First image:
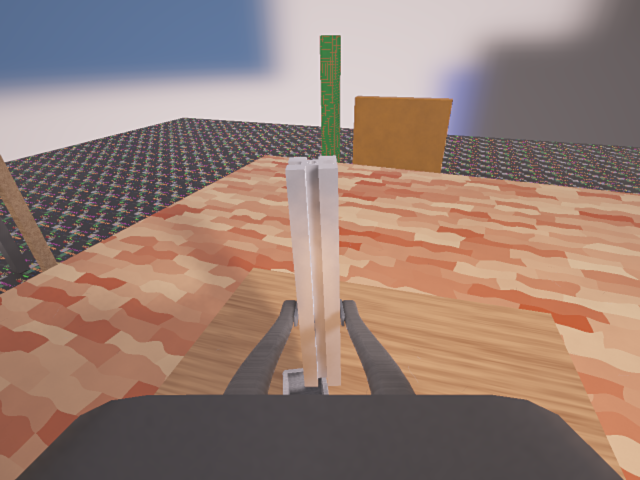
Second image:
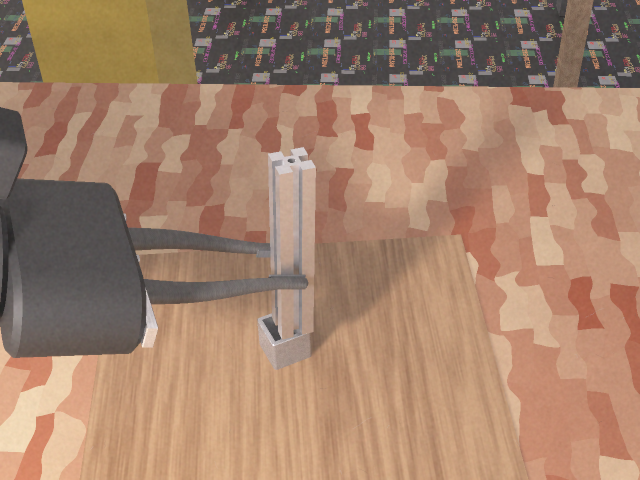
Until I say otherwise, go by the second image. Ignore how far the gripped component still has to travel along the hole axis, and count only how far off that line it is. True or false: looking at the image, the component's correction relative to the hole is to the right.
False

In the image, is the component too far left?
No

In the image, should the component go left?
Yes

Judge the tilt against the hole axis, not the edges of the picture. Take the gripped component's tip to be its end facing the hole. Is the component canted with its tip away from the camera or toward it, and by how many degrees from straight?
Tip toward the camera, 1.7°

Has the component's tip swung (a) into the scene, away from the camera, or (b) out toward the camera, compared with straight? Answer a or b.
b

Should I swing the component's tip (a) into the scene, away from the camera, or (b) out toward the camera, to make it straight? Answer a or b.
a

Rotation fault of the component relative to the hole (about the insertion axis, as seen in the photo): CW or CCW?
CW

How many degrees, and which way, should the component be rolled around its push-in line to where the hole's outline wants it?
6.2° counterclockwise.

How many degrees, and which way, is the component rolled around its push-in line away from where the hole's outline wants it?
6.2° clockwise.

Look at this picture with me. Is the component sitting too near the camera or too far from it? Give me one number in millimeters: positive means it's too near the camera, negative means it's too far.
+9.3 mm

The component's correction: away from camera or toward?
Away from the camera.

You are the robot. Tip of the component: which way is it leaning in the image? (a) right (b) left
b

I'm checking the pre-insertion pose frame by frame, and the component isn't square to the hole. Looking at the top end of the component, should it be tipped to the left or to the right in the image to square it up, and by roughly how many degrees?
To the left, about 2.5°
